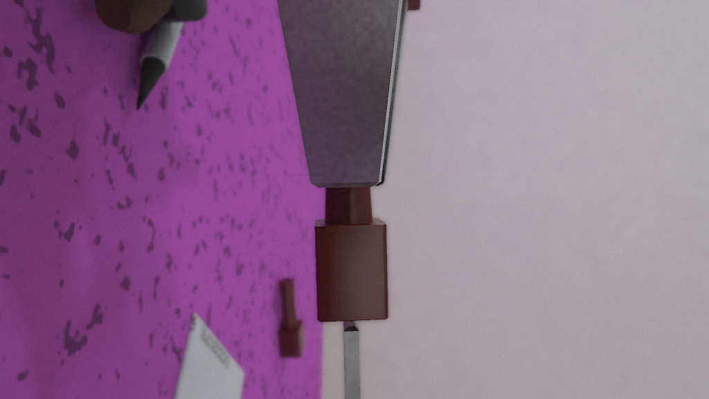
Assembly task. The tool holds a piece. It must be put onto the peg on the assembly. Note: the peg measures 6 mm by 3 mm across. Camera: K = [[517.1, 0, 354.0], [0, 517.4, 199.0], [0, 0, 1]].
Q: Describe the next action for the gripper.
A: It's lined up and straight, so guide it straight on.

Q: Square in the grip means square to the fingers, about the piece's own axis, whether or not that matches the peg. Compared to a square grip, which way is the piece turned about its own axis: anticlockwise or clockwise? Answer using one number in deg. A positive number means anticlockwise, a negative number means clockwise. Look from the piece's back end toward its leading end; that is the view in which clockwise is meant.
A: 10

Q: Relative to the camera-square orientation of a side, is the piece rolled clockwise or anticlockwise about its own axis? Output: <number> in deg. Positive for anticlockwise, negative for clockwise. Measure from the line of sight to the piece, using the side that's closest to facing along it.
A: 3
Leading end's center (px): [350, 310]
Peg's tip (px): [350, 323]
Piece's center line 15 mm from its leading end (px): [349, 233]
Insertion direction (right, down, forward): [0.02, 1.00, 0.05]
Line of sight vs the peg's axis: 74°

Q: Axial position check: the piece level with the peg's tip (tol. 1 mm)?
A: No
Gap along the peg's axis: 2.6 mm
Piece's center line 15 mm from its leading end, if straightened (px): [349, 233]
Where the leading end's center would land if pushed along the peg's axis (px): [351, 322]
